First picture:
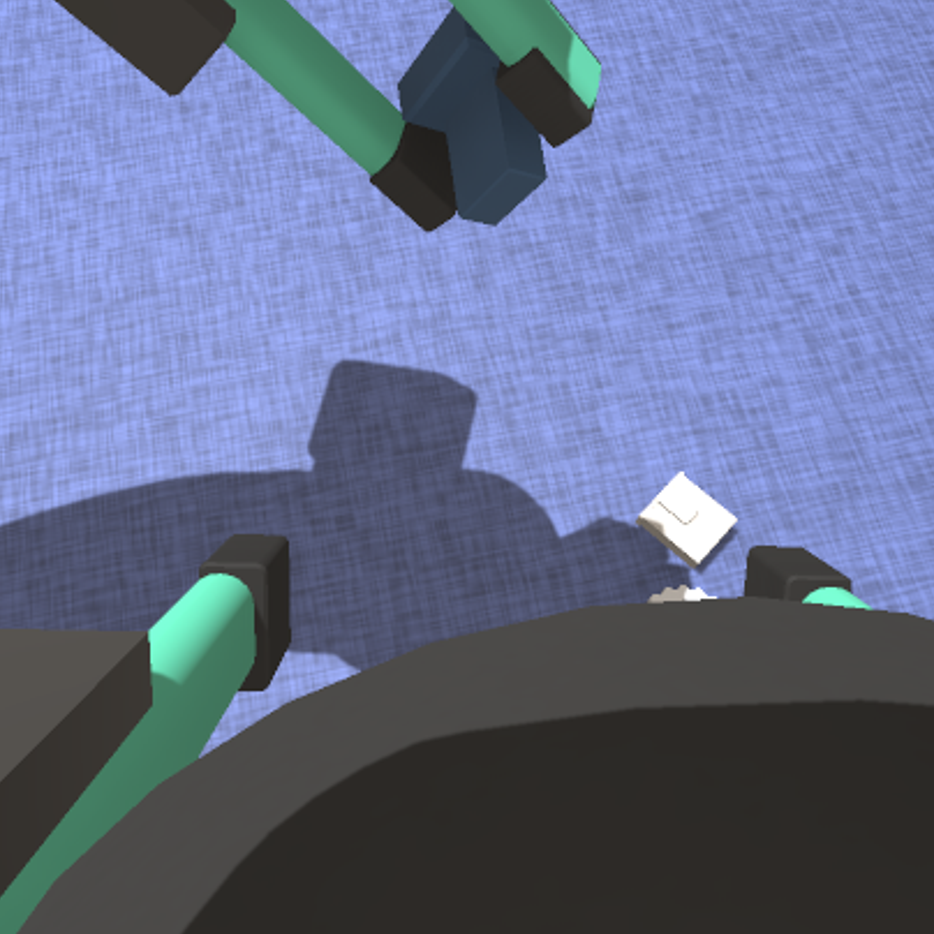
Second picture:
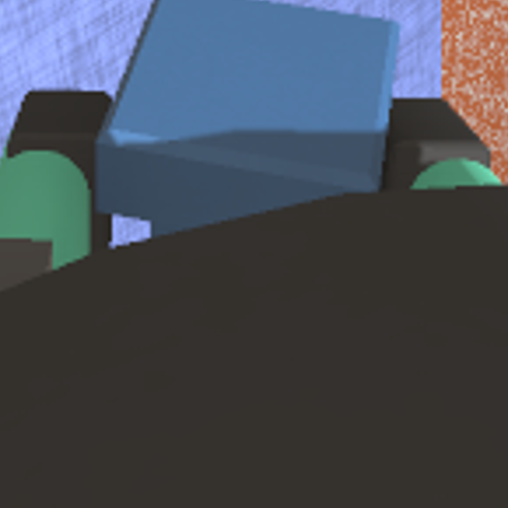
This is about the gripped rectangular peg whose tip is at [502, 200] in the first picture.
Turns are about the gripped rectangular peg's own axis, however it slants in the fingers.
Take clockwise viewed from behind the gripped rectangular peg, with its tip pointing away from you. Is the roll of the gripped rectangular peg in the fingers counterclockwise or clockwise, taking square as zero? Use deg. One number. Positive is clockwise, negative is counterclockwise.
13
